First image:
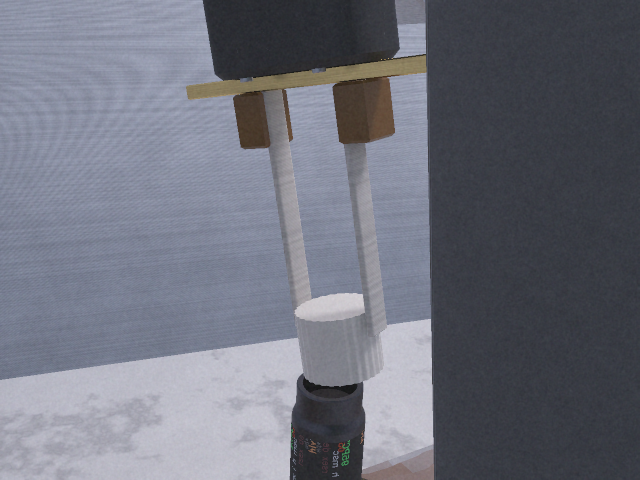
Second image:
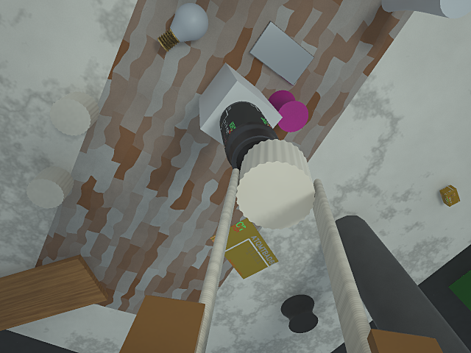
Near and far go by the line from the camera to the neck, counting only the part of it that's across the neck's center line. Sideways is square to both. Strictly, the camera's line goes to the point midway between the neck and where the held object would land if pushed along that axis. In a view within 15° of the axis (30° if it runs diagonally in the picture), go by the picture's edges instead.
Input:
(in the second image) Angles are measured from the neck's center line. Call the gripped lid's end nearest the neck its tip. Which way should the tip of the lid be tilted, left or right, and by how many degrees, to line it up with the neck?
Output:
Left, 11 degrees
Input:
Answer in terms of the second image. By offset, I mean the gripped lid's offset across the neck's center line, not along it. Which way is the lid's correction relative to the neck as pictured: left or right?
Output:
Left
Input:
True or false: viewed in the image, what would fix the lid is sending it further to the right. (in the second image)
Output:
False
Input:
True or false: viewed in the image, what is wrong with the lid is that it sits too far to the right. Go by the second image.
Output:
True
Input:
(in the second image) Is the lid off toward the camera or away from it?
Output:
away
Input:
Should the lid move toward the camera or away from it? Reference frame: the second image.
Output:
toward
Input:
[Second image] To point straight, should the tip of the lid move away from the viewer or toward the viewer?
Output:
toward
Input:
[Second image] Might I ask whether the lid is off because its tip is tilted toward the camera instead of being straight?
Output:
No
